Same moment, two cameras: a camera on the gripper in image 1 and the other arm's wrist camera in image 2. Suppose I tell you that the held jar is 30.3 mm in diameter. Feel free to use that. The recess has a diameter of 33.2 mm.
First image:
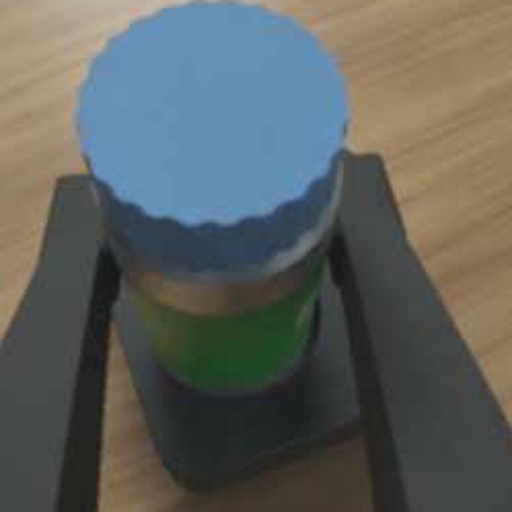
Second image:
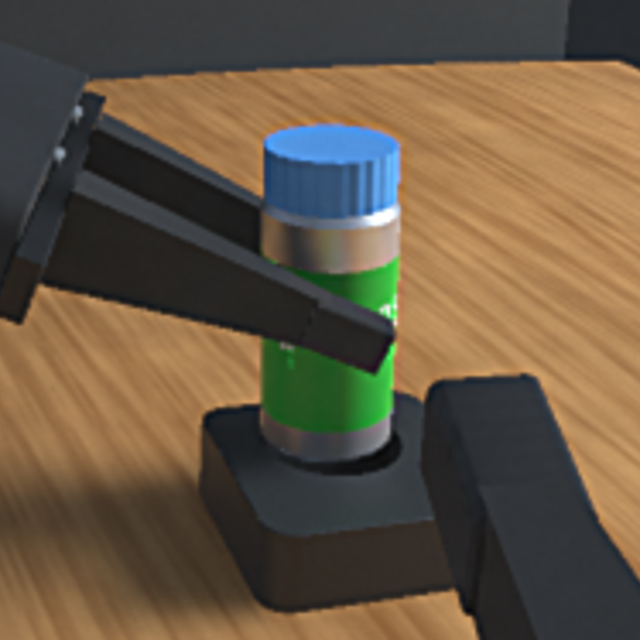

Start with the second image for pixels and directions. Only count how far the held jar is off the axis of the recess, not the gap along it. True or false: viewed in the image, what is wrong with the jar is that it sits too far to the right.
False
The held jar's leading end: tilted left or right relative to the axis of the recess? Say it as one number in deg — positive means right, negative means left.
3
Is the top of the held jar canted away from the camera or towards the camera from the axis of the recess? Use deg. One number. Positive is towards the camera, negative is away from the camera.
1
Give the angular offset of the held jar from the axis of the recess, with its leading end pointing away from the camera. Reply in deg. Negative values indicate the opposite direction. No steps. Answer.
1
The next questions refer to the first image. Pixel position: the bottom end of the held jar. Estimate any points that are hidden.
(228, 320)
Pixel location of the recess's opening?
(234, 313)
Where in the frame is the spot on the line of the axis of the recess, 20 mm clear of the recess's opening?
(230, 268)
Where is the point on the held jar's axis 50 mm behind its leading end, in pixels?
(218, 193)
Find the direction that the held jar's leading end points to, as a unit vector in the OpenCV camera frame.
[0.06, 0.46, 0.88]
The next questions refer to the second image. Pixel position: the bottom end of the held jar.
(325, 434)
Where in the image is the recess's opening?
(332, 440)
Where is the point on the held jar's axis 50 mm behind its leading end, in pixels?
(330, 233)
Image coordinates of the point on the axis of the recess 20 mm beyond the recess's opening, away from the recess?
(339, 363)
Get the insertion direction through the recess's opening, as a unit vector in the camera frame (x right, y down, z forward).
[0.01, 0.87, 0.50]
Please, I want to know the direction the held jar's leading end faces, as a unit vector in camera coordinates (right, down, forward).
[0.06, 0.86, 0.50]
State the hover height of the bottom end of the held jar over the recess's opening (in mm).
0.8 mm
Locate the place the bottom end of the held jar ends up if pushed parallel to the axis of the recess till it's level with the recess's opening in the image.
(325, 437)
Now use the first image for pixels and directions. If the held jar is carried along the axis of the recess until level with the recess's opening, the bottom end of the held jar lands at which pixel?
(228, 322)
